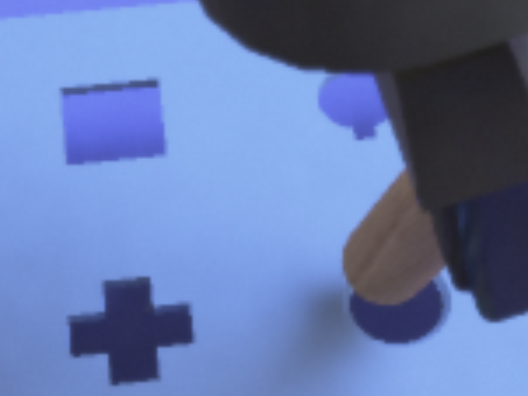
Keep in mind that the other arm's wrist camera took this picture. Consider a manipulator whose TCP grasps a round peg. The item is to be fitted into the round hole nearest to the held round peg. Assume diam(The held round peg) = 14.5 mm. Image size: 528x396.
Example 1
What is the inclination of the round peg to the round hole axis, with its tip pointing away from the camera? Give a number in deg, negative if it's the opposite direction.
+21
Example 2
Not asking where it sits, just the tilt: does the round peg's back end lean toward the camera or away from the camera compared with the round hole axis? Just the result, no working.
Toward
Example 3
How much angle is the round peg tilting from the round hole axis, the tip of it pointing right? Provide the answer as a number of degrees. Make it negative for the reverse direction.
-11
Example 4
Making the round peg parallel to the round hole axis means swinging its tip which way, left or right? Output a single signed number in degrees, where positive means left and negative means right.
-11
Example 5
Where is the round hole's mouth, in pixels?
(396, 300)
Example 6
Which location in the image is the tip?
(385, 261)
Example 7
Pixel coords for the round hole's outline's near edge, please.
(393, 340)
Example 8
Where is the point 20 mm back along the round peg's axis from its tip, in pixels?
(413, 232)
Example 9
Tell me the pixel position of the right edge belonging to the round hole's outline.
(443, 303)
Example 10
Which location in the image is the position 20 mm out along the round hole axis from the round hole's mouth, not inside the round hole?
(401, 231)
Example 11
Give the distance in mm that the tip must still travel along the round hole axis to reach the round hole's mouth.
12.4 mm
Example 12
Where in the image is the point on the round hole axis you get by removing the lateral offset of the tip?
(399, 258)
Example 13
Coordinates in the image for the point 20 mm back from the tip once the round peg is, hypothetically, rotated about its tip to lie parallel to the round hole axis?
(390, 186)
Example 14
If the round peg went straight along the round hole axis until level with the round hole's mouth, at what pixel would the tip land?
(382, 303)
